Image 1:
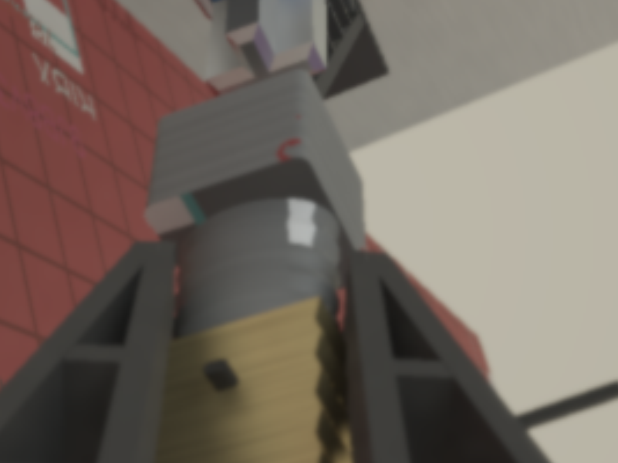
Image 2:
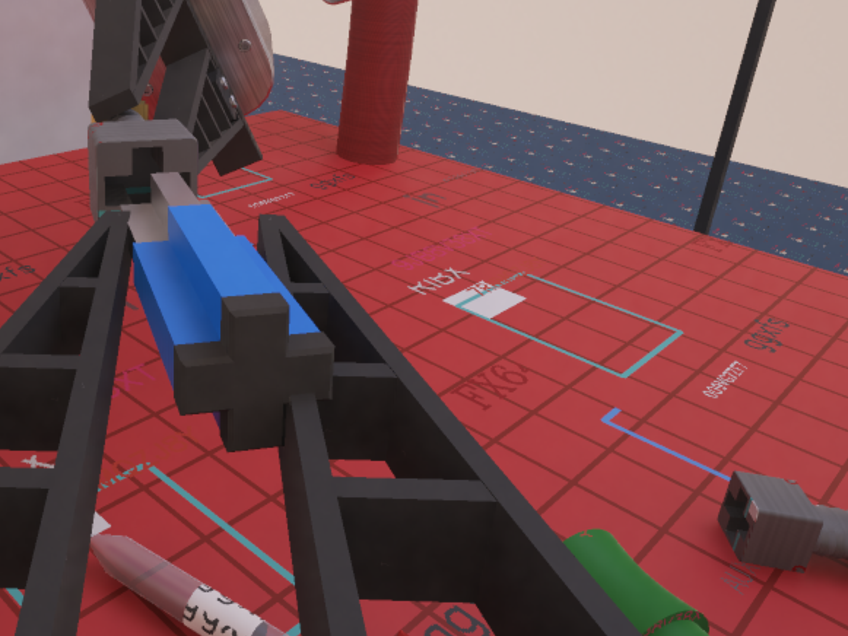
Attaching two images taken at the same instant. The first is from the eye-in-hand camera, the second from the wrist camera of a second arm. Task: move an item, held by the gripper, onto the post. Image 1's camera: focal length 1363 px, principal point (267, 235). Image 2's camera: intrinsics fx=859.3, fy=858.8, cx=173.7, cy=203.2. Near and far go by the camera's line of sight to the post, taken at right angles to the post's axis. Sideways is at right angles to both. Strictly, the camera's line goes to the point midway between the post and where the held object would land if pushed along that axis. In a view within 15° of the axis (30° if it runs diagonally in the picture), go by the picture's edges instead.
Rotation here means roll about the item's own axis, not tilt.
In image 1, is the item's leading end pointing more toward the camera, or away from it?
Away

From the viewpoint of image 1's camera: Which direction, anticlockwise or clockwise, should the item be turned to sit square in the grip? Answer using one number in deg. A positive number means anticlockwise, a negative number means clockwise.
-26

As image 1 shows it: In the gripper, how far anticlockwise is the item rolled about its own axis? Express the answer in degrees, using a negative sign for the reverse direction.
26

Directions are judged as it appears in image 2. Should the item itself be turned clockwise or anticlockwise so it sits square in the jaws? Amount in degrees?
26° anticlockwise

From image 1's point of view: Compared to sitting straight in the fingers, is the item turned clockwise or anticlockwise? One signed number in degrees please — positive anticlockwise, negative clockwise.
26
